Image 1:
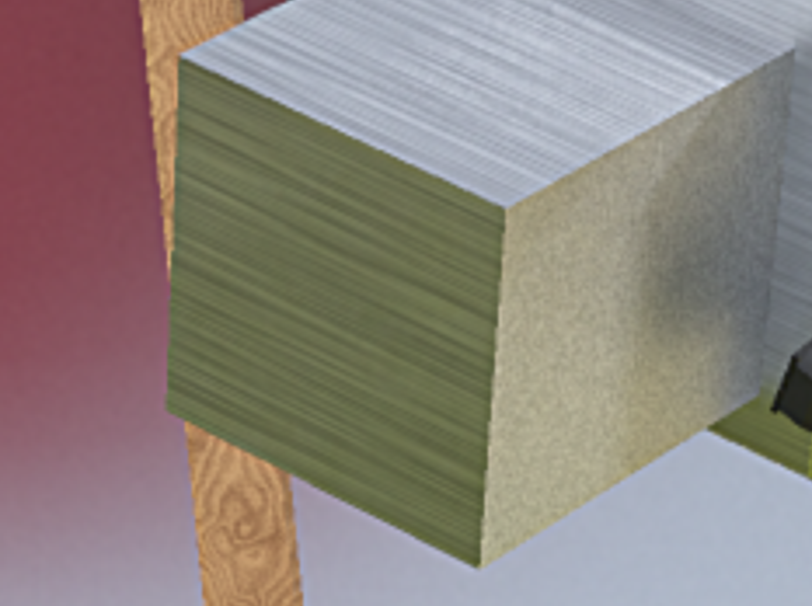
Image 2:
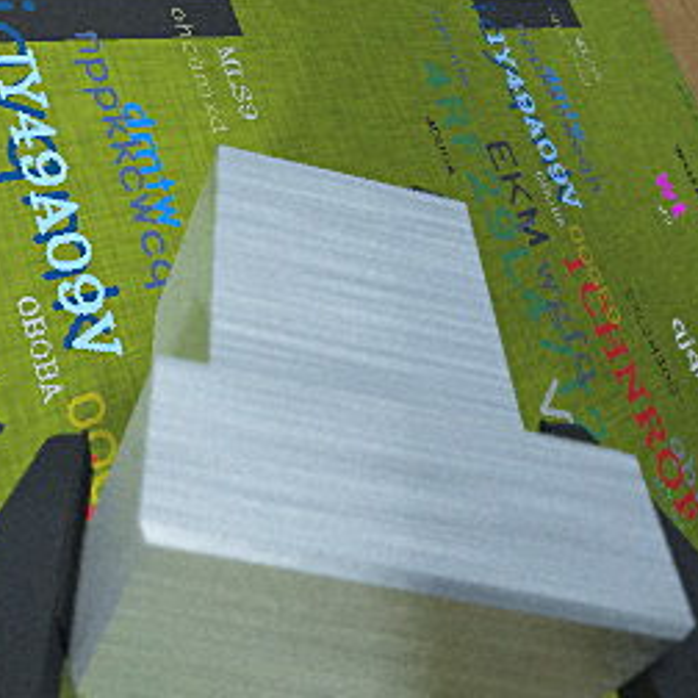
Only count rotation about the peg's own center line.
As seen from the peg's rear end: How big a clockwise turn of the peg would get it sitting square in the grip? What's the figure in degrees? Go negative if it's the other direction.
-18

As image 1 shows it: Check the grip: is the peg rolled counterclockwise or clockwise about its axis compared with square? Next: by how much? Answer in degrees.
18 degrees counterclockwise

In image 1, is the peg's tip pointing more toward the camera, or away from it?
toward

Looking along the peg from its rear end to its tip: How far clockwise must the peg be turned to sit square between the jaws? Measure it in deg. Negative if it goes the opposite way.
-18
